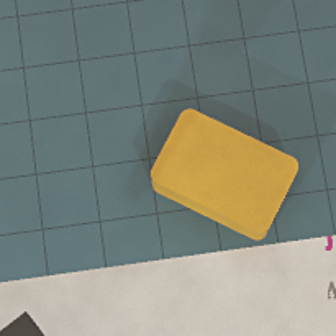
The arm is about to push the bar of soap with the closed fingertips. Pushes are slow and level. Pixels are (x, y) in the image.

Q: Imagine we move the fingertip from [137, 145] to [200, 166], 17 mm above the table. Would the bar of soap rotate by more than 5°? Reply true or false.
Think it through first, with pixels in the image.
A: In the image, it goes mostly right.
The center of mass is at [223, 175].
The push's line passes through the center of mass.
Pushing right, through the center of mass, slides it with almost no turn.
Answer: false
